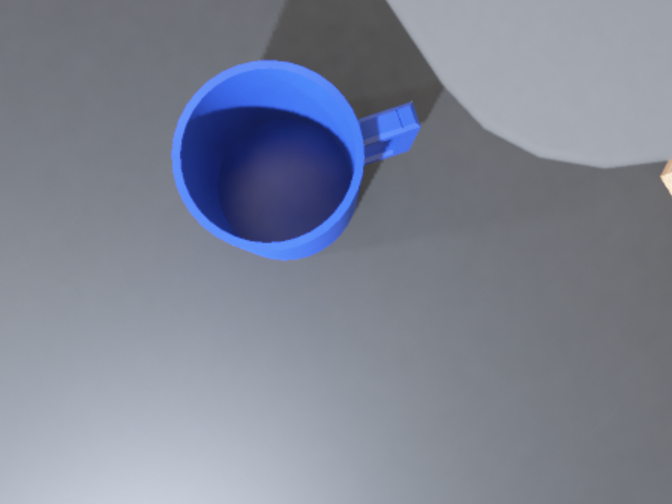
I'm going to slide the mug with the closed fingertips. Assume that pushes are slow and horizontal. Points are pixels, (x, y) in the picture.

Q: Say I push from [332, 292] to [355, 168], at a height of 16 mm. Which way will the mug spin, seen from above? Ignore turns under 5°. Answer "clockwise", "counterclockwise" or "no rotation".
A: counterclockwise

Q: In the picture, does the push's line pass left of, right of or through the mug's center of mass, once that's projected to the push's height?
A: Right of it

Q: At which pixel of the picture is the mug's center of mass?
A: [290, 172]

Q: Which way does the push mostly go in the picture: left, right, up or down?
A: up
